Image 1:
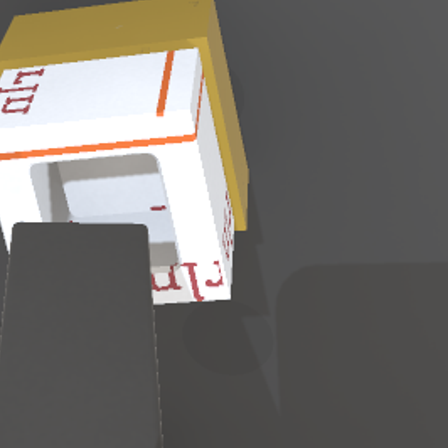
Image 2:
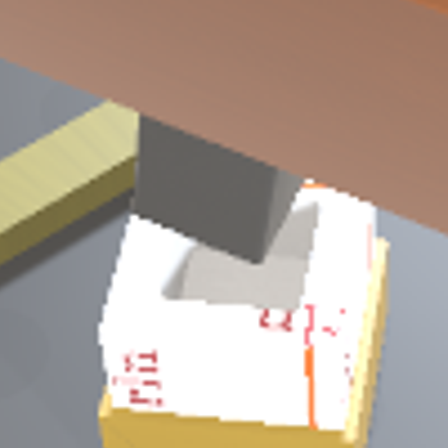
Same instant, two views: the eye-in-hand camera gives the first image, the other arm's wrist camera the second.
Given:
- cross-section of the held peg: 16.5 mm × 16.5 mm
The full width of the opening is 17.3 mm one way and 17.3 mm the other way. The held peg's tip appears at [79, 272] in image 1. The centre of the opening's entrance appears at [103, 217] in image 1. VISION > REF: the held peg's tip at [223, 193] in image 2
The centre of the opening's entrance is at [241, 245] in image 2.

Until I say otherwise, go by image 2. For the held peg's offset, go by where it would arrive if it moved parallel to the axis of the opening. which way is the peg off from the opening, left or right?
left

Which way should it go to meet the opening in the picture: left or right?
Right

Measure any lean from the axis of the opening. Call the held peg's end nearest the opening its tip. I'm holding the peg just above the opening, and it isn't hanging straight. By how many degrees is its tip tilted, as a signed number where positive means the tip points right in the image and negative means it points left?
-7°

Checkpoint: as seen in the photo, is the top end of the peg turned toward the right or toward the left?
right

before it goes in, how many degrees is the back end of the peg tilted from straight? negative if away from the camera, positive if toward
+6°

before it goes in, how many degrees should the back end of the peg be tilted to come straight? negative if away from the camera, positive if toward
-6°

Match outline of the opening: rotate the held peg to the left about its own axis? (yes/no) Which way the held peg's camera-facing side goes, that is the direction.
No

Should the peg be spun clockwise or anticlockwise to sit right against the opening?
anticlockwise
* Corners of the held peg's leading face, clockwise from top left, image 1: [20, 222], [140, 224], [136, 320], [20, 318]
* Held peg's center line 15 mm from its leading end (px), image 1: [77, 371]
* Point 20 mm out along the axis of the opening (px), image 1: [76, 330]
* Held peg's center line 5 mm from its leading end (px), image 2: [226, 168]
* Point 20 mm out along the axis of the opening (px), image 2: [231, 136]
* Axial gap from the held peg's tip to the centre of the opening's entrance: 10.0 mm
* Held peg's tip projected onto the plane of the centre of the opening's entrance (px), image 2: [228, 246]
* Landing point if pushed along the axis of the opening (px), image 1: [92, 220]

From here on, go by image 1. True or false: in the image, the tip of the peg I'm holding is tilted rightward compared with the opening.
False

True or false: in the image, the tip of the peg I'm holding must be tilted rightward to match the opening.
True

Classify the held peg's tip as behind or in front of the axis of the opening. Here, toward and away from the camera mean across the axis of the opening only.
Behind

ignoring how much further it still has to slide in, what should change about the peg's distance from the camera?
make it closer
